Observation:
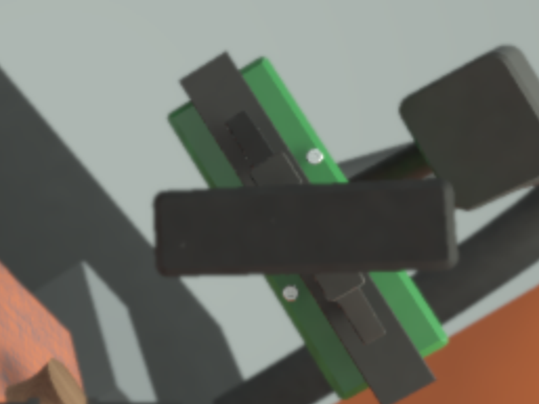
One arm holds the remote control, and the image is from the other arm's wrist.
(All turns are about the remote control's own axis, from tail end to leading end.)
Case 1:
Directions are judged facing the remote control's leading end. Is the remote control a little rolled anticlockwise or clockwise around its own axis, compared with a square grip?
clockwise
